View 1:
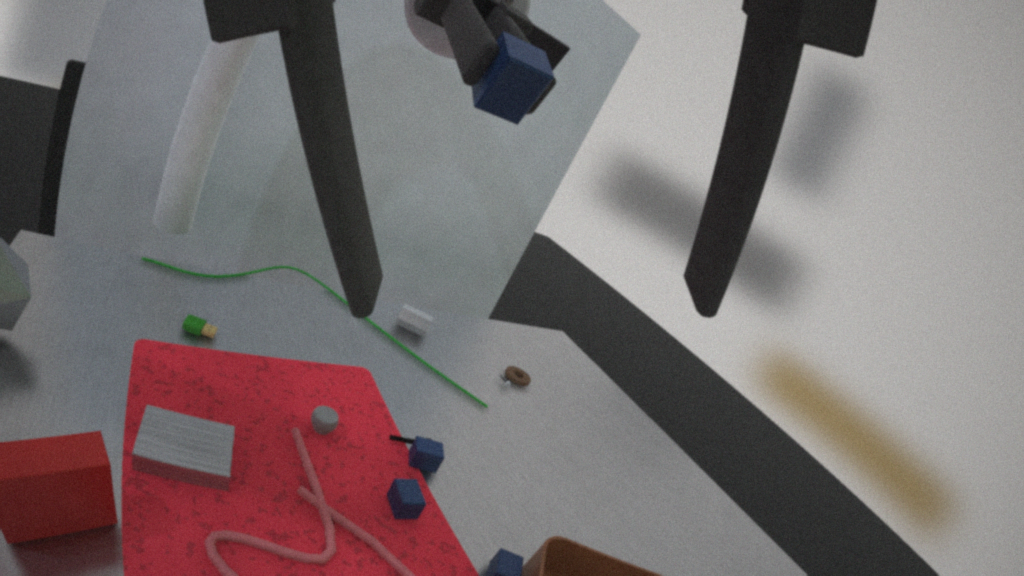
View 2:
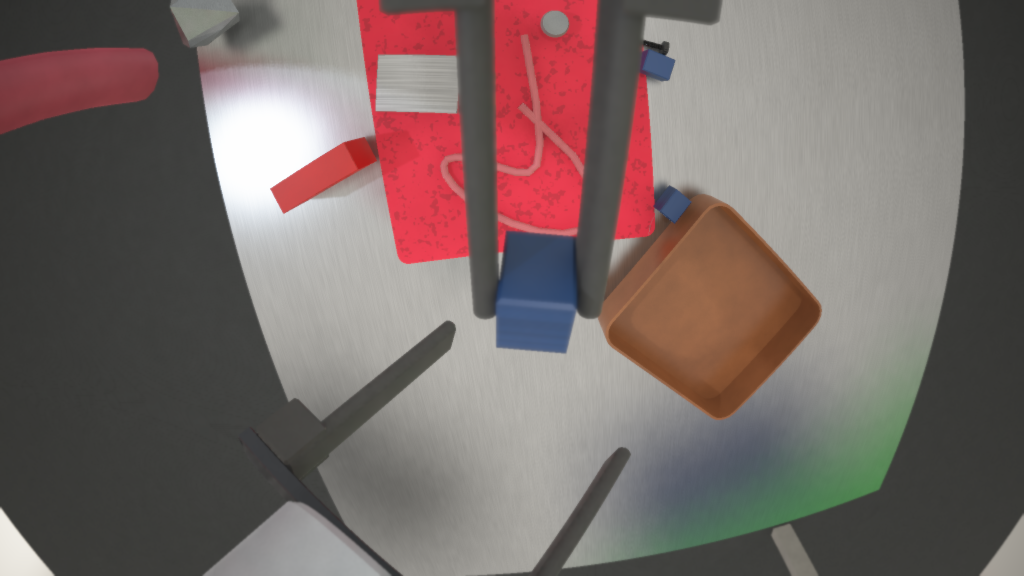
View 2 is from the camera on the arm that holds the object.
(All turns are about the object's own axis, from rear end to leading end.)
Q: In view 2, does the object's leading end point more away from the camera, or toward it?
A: away
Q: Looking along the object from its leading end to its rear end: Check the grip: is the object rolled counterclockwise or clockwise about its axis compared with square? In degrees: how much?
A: counterclockwise, 5°
